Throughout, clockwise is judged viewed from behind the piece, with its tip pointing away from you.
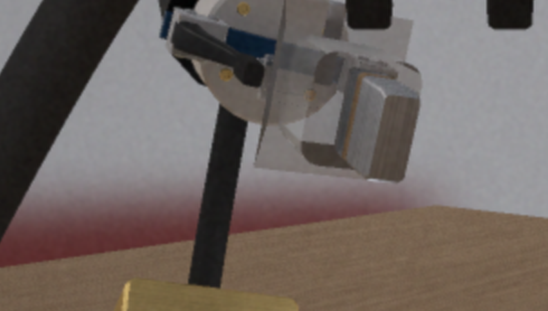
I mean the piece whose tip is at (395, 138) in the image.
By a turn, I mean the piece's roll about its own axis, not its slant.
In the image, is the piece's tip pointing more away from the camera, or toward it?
toward
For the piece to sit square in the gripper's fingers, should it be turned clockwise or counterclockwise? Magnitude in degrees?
4.9° counterclockwise
